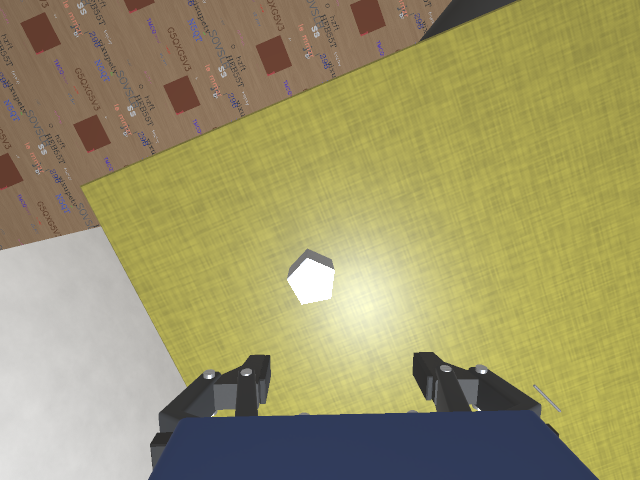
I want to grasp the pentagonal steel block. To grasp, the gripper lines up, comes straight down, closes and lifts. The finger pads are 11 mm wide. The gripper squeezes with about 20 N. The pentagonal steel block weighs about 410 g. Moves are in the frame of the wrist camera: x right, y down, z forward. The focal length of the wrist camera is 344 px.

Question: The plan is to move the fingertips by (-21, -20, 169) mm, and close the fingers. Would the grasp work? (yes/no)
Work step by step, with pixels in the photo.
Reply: Open fingertips: (274, 280) and (343, 279)
Their height above the table: 22 mm
Way in: clear.
The fingers overlap it by 19 mm from their tips.
Width at the pads: 41 mm
Once gripped, the pads press on it about 20° from head-on.
Weight: about 410 g
Center of mass: (312, 275), 4 mm horizontally from the middle of where it's gripped
The pads can hold that.
Answer: yes
